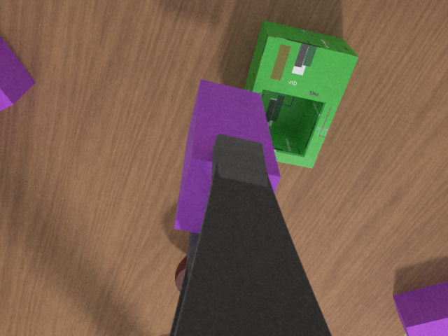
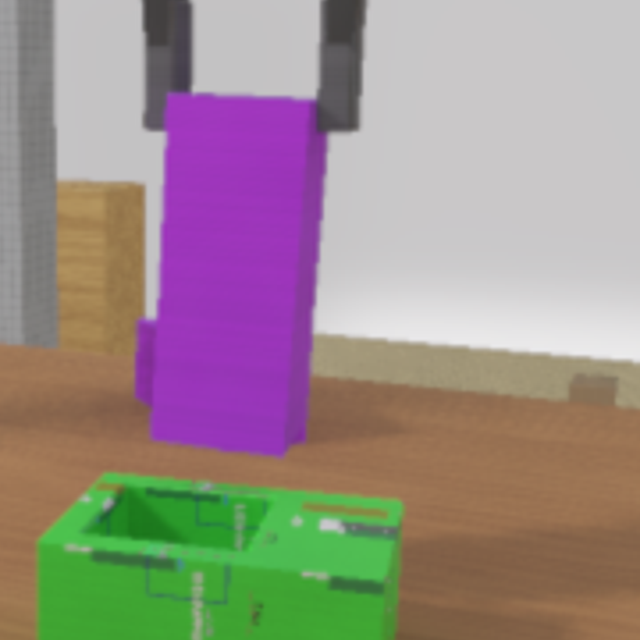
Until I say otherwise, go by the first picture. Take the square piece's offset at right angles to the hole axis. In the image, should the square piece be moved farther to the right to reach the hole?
Yes

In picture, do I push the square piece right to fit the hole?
Yes

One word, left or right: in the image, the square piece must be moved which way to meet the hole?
right

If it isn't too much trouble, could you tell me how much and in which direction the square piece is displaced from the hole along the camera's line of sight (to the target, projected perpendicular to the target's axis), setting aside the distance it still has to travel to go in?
20.5 mm toward the camera
